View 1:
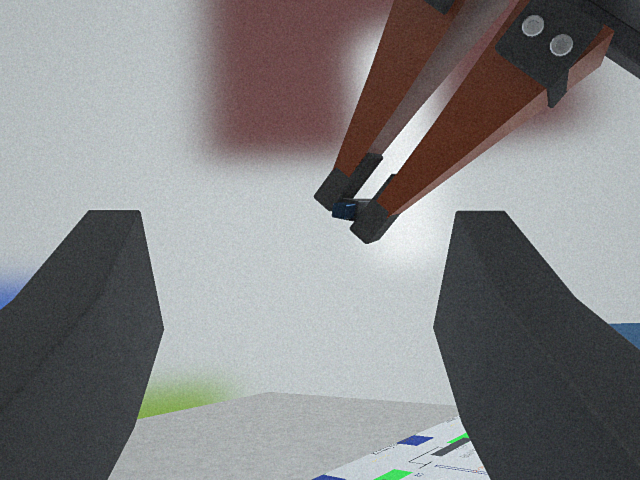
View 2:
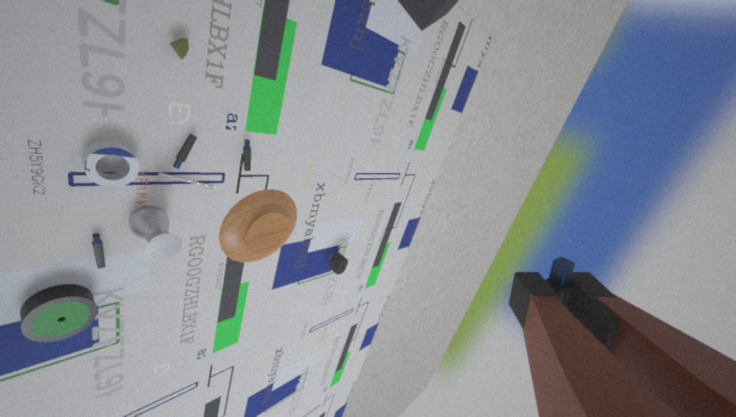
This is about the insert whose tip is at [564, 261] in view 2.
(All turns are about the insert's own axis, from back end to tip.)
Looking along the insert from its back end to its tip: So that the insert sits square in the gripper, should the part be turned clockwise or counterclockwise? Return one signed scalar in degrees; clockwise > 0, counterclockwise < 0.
-30.5

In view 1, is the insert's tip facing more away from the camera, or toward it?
toward

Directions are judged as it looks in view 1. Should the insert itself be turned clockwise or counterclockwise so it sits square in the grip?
clockwise
